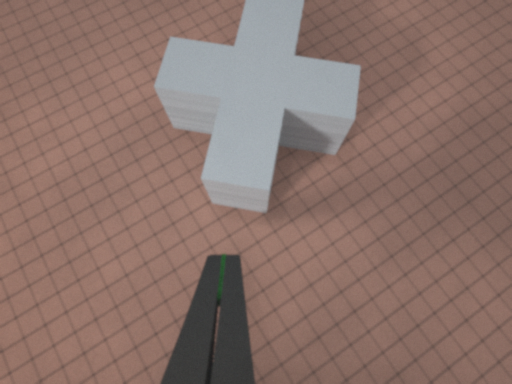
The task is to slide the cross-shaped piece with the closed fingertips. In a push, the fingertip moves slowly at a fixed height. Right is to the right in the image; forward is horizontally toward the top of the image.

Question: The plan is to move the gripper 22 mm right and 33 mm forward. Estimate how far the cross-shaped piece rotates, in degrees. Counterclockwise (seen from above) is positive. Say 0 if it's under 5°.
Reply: 10

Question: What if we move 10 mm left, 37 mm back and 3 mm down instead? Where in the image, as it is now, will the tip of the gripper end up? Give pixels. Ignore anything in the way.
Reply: (195, 358)
